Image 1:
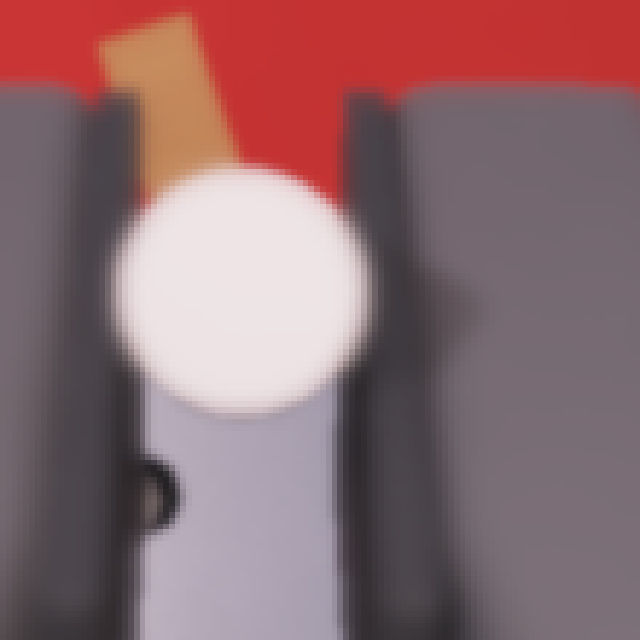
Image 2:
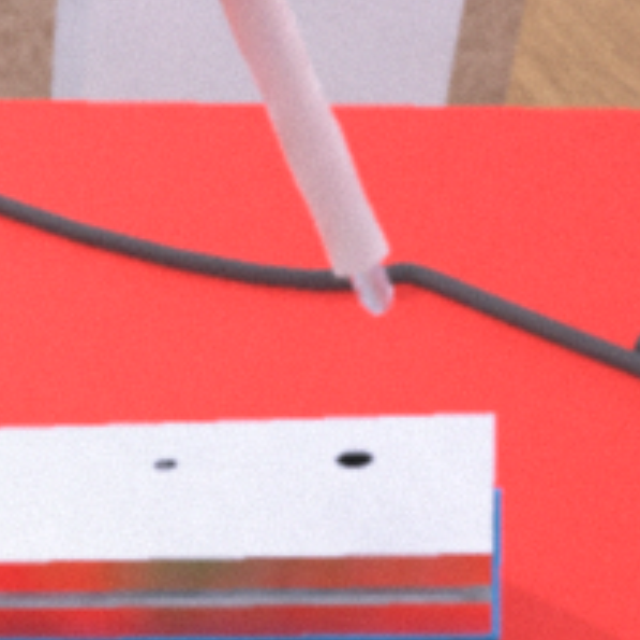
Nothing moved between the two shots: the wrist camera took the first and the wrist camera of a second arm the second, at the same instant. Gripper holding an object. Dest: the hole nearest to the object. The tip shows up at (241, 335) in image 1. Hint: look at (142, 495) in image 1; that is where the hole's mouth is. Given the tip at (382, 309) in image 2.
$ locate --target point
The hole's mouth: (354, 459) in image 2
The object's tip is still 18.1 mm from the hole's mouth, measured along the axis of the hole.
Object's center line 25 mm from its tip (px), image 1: (241, 327)
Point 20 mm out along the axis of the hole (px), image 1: (241, 466)
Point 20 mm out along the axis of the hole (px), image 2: (348, 319)
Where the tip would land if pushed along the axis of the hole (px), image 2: (386, 435)
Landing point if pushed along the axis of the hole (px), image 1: (152, 374)
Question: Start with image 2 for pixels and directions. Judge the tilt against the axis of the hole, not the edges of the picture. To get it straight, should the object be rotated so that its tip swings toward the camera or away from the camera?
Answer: Away from the camera
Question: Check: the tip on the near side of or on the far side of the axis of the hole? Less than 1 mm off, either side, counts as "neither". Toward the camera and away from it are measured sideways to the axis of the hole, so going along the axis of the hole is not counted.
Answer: Far side
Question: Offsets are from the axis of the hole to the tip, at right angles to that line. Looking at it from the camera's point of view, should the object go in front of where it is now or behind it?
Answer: front
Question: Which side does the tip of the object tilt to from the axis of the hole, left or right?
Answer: Right
